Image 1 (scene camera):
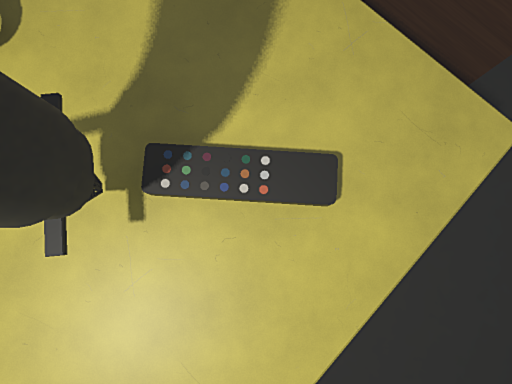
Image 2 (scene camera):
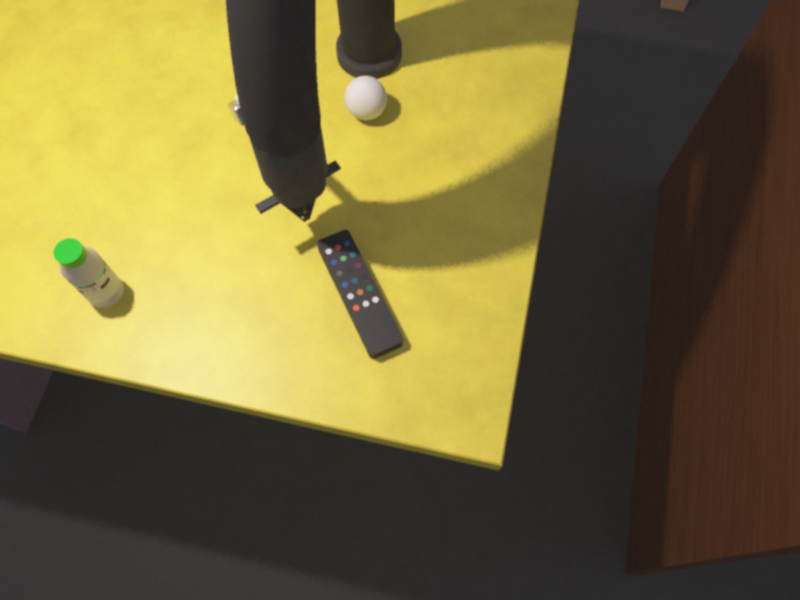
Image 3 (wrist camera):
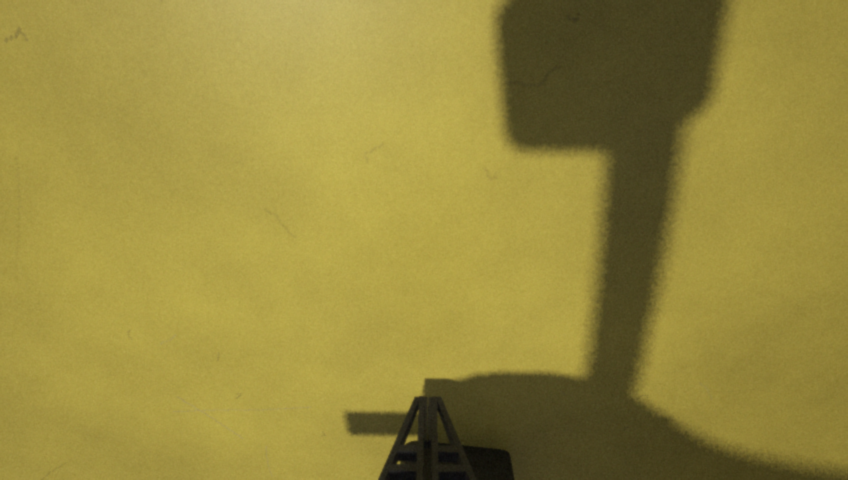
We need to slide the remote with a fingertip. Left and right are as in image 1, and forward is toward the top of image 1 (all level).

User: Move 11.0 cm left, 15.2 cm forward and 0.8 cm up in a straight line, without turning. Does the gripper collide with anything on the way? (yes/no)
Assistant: yes
